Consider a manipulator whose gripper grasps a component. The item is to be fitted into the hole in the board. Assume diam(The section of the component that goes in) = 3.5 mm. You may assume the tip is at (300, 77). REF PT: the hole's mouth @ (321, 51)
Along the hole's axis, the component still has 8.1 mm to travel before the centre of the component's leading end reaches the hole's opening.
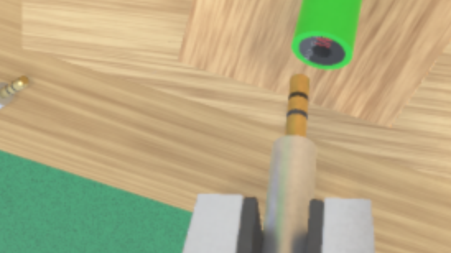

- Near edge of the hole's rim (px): (323, 45)
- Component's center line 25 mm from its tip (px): (289, 213)
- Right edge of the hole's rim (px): (331, 53)
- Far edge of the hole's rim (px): (320, 56)
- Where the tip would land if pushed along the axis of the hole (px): (308, 40)
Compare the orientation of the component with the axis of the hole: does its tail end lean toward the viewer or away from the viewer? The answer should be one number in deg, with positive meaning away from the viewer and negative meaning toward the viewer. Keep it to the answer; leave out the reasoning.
-5.2
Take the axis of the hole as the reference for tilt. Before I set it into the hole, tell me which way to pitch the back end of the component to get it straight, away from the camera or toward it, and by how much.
Away from the camera by 5.2°
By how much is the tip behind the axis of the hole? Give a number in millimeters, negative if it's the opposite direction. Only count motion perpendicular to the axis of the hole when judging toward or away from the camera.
-2.2
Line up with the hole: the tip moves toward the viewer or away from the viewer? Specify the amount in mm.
Away, 2.2 mm
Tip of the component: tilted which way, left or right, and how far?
6.5° to the left
